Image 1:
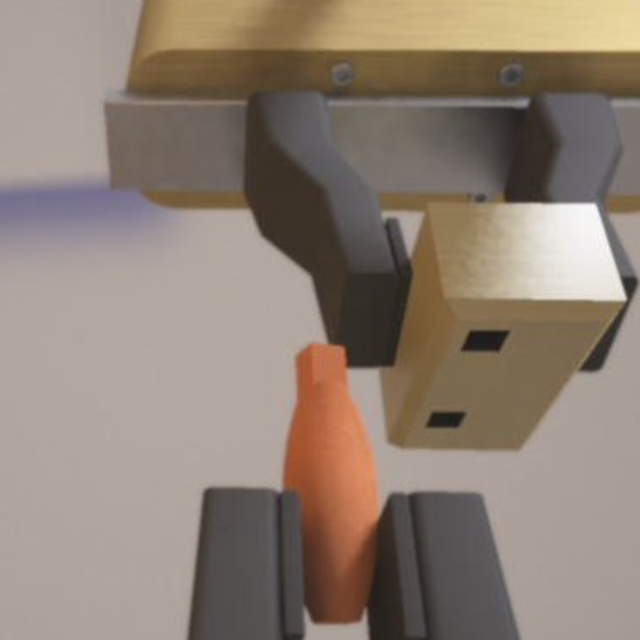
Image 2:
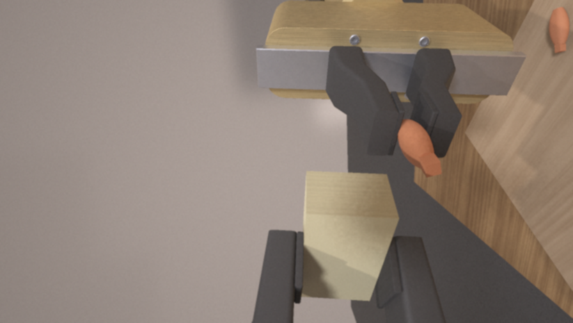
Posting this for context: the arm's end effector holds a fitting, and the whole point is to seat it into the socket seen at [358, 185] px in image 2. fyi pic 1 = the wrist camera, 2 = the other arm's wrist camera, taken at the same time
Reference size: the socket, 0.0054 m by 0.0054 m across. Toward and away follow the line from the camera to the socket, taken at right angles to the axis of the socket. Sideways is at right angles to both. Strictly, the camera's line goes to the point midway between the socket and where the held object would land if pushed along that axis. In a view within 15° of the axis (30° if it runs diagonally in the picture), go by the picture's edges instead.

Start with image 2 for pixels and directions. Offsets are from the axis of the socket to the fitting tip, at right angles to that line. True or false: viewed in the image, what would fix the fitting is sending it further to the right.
False
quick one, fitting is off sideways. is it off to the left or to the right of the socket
to the right
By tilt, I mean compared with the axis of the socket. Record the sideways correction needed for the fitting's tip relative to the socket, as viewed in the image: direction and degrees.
Left, 5°
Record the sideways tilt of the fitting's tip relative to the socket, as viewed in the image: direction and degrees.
Right, 5°
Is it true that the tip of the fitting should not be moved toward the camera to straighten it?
Yes
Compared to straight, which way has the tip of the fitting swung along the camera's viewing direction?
Toward the camera
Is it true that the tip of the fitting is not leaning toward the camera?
No
